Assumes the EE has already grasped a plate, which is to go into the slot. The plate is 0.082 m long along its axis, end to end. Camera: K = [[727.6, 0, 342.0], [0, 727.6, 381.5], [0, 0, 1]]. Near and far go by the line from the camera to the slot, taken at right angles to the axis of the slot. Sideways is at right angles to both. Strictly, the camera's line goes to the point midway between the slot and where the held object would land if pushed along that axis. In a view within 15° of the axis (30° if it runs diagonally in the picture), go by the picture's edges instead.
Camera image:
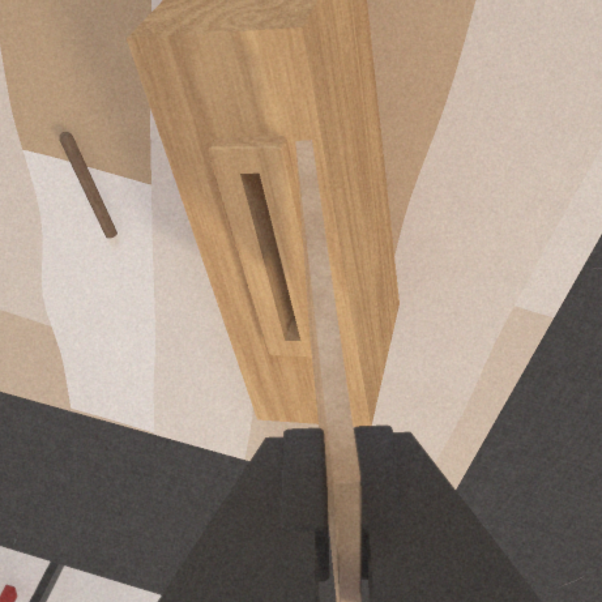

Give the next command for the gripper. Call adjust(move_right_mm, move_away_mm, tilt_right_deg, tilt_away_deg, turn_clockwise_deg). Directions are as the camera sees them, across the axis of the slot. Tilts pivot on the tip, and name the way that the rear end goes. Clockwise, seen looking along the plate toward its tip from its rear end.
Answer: adjust(-6.3, 19.4, -16, 8, -7)
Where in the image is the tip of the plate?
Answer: (310, 246)
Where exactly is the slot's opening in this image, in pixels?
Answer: (273, 265)
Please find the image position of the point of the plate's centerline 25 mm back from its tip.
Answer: (319, 321)
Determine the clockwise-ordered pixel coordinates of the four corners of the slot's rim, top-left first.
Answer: (240, 173), (259, 173), (301, 341), (284, 340)
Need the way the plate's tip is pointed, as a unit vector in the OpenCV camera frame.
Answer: [-0.10, -0.72, 0.69]
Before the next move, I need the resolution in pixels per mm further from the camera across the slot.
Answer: 3.0
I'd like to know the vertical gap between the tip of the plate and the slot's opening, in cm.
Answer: 1.1 cm
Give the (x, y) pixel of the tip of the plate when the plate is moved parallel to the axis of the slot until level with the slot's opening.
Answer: (321, 217)
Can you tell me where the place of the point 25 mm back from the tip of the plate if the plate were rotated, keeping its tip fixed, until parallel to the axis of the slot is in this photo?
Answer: (281, 322)
